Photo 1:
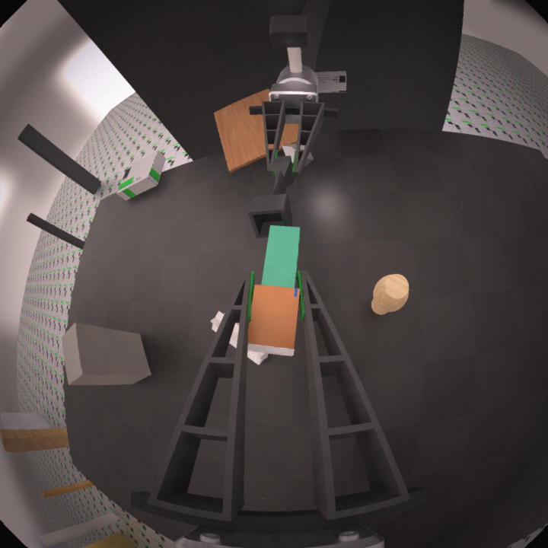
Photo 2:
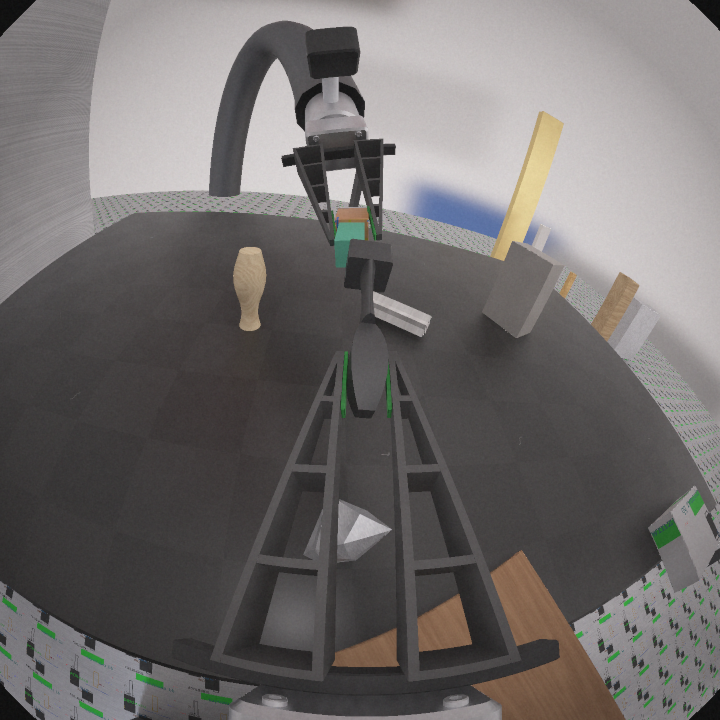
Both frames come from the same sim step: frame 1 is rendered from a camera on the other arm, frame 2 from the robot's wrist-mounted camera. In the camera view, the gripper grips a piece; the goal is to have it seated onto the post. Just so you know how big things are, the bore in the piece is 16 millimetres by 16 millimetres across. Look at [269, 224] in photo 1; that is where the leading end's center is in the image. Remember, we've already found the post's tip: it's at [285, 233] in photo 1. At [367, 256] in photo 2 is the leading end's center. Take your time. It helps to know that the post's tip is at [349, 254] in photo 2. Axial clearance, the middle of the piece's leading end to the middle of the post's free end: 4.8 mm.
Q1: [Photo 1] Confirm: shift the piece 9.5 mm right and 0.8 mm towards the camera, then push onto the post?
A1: No. Swing the piece's tail end 3° left and 16° towards the camera, pivoting on its leading end. Roll it 10° counterclockwise, as seen from its tail end. Then make that move, and guide it straight on.
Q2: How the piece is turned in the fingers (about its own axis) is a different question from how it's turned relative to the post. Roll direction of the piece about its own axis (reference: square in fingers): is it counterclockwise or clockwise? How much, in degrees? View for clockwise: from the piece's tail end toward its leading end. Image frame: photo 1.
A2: 10° clockwise
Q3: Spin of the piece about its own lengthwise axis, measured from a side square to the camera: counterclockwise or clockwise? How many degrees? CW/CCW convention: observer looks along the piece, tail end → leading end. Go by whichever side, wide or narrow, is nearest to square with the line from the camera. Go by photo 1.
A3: 24° clockwise
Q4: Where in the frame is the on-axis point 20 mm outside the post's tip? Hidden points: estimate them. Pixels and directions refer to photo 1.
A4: [288, 204]
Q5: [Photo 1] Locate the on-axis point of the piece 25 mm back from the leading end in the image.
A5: [276, 199]
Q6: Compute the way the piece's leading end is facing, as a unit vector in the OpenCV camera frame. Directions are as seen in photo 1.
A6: [-0.15, 0.80, -0.58]
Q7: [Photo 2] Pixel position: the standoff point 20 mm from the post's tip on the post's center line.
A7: [347, 270]
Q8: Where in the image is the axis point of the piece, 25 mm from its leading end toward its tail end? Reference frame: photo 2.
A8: [367, 291]
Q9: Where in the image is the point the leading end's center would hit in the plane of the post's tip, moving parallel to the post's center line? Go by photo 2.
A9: [367, 253]
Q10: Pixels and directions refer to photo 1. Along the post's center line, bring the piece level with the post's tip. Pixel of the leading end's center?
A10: [268, 232]
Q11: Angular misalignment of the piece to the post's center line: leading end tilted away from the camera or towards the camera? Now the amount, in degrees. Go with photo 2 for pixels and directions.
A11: 16° towards
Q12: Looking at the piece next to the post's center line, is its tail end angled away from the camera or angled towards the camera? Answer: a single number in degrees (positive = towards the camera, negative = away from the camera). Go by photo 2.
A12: -16
